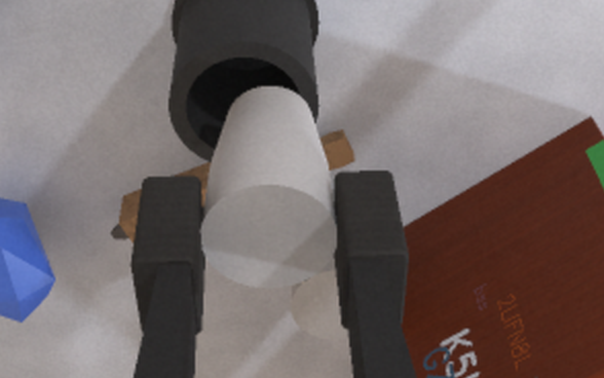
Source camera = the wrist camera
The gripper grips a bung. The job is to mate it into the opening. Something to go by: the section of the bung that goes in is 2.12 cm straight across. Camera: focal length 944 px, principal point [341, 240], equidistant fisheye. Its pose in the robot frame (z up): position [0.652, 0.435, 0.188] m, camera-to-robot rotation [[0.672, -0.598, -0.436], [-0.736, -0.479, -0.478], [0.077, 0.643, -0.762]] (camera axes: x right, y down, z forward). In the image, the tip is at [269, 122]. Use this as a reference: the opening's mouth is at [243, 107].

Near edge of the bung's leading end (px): [269, 85]
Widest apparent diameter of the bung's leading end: 85 px
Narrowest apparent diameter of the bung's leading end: 70 px
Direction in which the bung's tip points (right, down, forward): [-0.05, -0.66, 0.75]
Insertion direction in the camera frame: [-0.08, -0.64, 0.76]
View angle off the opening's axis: 32 degrees
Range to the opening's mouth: 17.9 cm
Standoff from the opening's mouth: 0.4 mm
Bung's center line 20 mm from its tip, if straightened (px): [271, 184]
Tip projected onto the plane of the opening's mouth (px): [269, 120]
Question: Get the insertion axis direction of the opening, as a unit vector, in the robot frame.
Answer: [0.00, 0.00, -1.00]
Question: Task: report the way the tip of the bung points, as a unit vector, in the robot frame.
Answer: [0.04, 0.00, -1.00]
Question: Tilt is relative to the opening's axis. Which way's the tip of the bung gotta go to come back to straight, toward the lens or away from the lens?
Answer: Away
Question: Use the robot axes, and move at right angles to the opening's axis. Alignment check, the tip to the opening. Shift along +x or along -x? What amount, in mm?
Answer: 0.9 mm -x
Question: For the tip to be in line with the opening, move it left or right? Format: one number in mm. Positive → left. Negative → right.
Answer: +4.9
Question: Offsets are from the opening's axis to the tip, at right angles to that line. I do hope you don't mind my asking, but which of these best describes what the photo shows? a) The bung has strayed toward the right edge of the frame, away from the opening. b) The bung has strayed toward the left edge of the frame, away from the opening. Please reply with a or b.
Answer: a
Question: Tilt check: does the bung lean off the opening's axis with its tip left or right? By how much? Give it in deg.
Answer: 1 degree right
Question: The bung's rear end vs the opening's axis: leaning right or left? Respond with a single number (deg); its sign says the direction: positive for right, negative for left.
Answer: -1
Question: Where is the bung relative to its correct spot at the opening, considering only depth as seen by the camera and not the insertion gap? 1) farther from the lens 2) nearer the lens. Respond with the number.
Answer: 1
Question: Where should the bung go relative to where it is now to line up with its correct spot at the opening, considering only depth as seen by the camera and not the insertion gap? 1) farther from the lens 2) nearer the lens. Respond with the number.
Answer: 2
